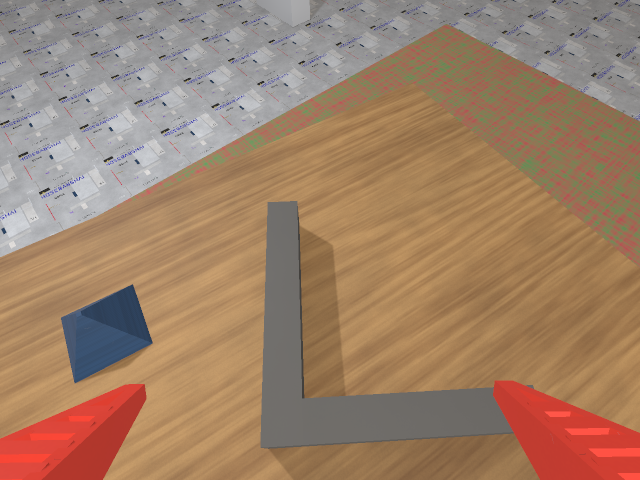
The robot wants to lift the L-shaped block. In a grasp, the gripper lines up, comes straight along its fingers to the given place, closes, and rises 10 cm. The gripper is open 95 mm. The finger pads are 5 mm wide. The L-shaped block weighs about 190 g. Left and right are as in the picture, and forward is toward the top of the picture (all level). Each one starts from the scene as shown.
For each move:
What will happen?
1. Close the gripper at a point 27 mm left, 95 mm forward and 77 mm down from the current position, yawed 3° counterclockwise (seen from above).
The fingers miss it, and close on air.
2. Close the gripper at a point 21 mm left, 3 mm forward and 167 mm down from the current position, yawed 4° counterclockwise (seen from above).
A finger hits the table on the way in.
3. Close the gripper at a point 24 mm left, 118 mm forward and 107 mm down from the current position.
It slips out as the fingers close.
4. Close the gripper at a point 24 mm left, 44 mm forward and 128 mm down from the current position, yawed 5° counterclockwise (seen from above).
It's held firmly, and lifts cleanly.
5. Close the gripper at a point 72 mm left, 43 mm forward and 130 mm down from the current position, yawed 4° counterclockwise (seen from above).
A finger hits the L-shaped block on the way in.
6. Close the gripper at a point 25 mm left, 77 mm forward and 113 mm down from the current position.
It's held firmly, and lifts cleanly.
